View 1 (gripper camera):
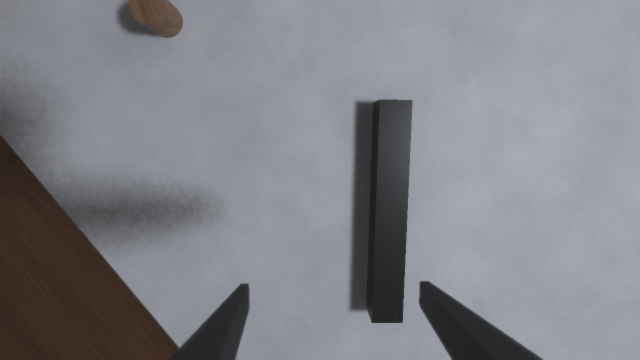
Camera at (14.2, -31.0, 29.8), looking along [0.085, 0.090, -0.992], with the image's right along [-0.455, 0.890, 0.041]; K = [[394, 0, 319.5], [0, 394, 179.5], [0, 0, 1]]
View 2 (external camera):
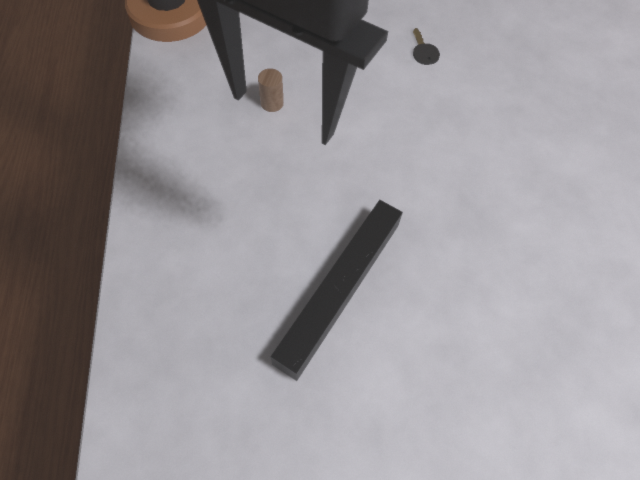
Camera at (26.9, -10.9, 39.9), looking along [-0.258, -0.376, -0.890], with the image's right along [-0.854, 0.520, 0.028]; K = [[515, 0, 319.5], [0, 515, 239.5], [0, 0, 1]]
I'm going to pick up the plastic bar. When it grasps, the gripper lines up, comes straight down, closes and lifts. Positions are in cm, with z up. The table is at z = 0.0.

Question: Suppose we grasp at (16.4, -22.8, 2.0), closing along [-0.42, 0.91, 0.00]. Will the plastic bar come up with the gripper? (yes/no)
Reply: yes
